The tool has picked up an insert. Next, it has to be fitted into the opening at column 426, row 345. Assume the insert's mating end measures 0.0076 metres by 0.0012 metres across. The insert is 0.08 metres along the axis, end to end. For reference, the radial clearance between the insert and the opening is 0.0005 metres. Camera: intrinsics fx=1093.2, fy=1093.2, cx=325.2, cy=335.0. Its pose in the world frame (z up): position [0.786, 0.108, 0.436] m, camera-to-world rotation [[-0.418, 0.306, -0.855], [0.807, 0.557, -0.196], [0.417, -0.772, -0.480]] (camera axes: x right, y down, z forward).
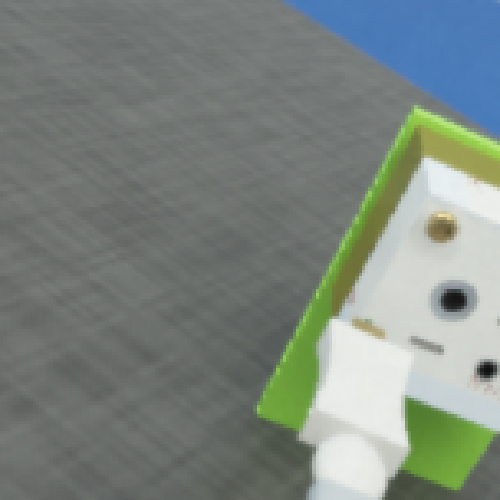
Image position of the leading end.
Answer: (369, 325)
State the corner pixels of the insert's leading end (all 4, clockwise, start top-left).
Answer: (354, 316), (386, 330), (383, 335), (351, 320)
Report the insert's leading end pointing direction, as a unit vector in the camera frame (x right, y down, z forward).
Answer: [0.10, -0.49, 0.87]
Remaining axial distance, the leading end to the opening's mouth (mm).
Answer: 10.4 mm
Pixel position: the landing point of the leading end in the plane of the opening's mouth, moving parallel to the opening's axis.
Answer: (368, 300)
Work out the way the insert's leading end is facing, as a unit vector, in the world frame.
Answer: [-0.93, -0.36, 0.00]
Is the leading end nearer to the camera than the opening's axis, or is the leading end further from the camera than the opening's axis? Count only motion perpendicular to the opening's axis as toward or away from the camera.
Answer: Nearer
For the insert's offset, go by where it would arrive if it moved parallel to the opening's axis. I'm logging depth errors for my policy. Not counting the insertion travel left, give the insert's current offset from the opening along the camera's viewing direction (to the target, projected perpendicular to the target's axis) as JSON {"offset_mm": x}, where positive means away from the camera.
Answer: {"offset_mm": -12.6}
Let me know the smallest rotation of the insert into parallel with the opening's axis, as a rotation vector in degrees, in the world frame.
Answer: [0, 0, 5]
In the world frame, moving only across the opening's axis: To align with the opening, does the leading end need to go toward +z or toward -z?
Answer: -z
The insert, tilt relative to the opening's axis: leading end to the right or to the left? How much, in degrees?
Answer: 4.6 deg right
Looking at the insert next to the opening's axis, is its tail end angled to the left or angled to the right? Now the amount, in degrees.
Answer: 4.6 deg left
